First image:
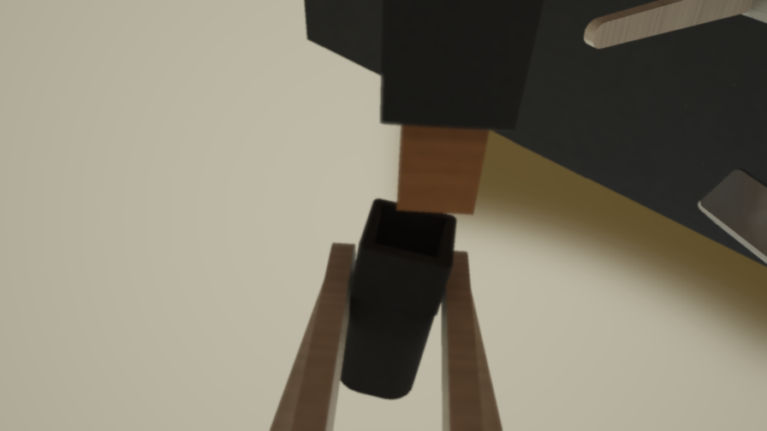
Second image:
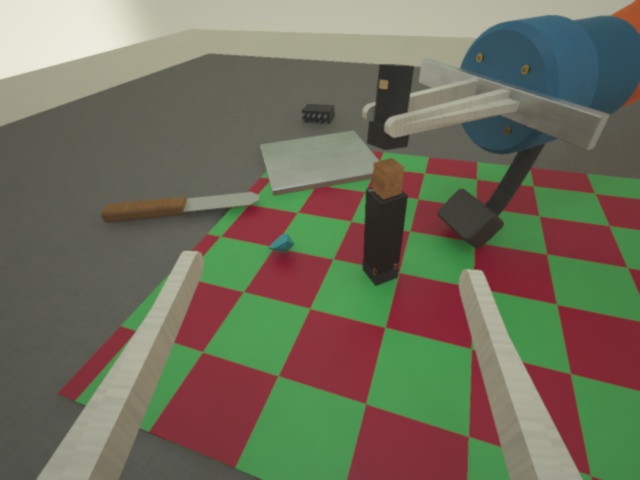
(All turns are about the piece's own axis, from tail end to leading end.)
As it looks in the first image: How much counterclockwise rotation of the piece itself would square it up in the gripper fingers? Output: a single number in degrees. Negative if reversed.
6
